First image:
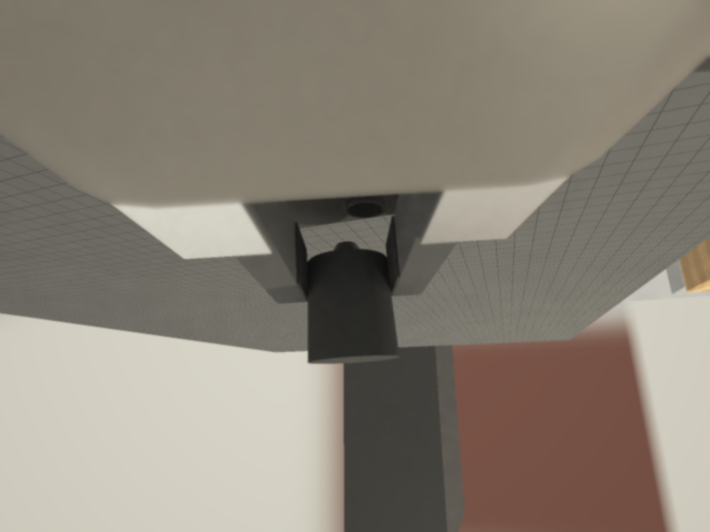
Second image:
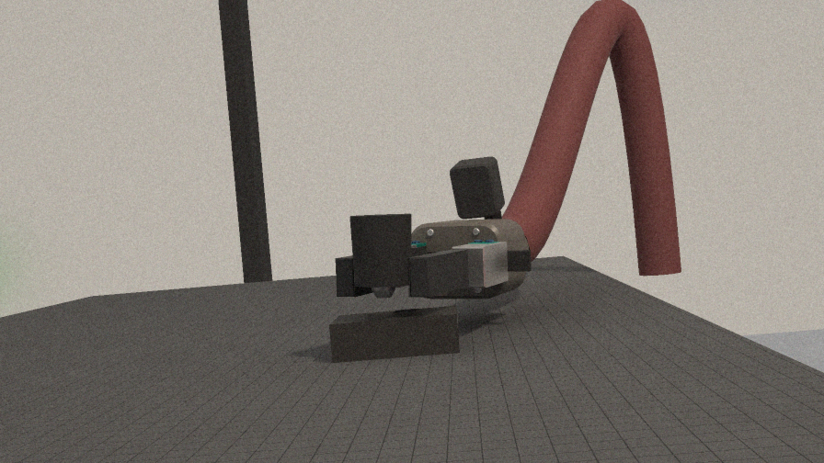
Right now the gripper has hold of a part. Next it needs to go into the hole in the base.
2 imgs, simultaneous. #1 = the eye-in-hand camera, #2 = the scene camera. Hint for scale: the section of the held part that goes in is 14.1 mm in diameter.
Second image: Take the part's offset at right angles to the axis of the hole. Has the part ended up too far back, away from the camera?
No
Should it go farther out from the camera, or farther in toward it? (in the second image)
Farther out from the camera, 9.1 mm.
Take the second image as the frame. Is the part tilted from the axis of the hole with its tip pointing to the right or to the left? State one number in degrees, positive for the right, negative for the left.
-2.9
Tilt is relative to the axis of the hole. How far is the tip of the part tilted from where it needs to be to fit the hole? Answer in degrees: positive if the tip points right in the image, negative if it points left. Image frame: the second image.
-2.9°
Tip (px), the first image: [346, 244]
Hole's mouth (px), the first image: [365, 210]
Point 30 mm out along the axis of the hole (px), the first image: [366, 282]
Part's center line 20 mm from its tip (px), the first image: [349, 290]
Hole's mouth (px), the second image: [406, 310]
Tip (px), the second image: [383, 297]
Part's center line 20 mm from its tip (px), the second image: [382, 263]
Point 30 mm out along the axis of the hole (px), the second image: [402, 260]
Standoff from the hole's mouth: 9.8 mm
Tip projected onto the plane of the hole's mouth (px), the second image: [385, 313]
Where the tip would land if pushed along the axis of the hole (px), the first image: [346, 223]
